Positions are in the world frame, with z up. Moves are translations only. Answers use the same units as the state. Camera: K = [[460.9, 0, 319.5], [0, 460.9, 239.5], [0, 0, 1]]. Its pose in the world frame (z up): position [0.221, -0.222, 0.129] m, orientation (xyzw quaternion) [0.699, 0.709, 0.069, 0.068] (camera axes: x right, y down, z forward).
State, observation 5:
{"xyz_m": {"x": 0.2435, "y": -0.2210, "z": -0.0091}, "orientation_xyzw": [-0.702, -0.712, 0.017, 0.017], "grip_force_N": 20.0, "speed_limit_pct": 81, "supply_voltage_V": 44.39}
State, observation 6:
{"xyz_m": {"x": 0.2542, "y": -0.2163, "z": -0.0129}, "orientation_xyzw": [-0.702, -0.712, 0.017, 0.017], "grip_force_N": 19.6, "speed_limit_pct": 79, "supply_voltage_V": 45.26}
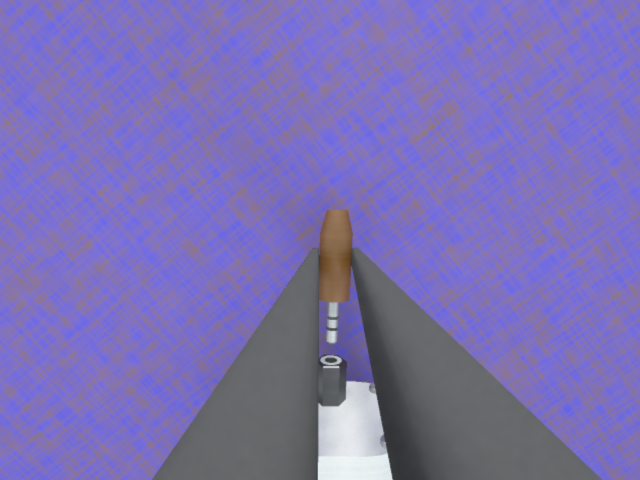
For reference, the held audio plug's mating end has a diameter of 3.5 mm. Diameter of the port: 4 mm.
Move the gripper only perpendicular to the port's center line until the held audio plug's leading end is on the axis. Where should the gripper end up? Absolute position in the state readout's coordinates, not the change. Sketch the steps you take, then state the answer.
Now at {"x": 0.2542, "y": -0.2163, "z": -0.0129}
Move by {"x": 0.0000, "y": -0.0002, "z": 0.0028}
x: 0.2542 + 0.0000 = 0.2542
y: -0.2163 - 0.0002 = -0.2165
z: -0.0129 + 0.0028 = -0.0101
Answer: {"x": 0.2542, "y": -0.2165, "z": -0.0101}

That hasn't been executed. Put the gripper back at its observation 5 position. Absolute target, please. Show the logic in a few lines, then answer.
Now at {"x": 0.2542, "y": -0.2163, "z": -0.0129}
Move by {"x": -0.0107, "y": -0.0047, "z": 0.0038}
x: 0.2542 - 0.0107 = 0.2435
y: -0.2163 - 0.0047 = -0.2210
z: -0.0129 + 0.0038 = -0.0091
Answer: {"x": 0.2435, "y": -0.2210, "z": -0.0091}

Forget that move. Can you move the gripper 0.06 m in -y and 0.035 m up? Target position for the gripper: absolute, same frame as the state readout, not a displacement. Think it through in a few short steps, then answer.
Now at {"x": 0.2542, "y": -0.2163, "z": -0.0129}
Move by {"x": 0.0000, "y": -0.0600, "z": 0.0350}
x: 0.2542 + 0.0000 = 0.2542
y: -0.2163 - 0.0600 = -0.2763
z: -0.0129 + 0.0350 = 0.0221
Answer: {"x": 0.2542, "y": -0.2763, "z": 0.0221}
